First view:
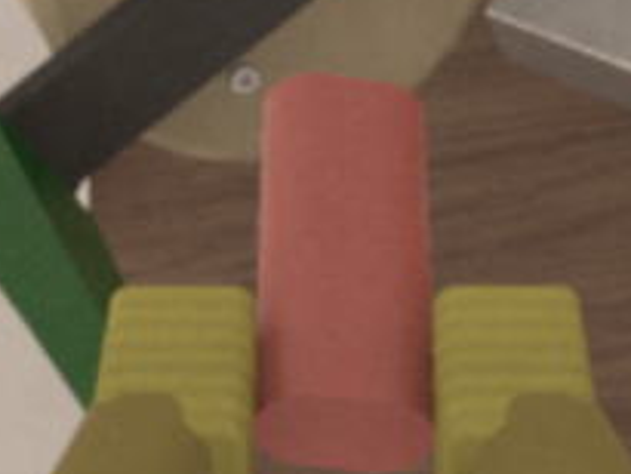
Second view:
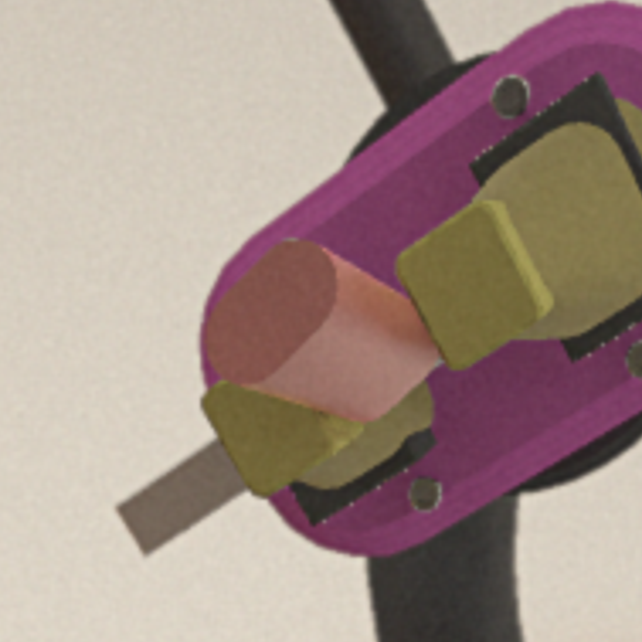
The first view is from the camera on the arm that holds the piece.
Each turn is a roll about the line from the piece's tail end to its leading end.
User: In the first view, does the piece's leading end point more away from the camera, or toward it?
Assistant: Away
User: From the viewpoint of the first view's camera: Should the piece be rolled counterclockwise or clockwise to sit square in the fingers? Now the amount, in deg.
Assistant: 10° counterclockwise
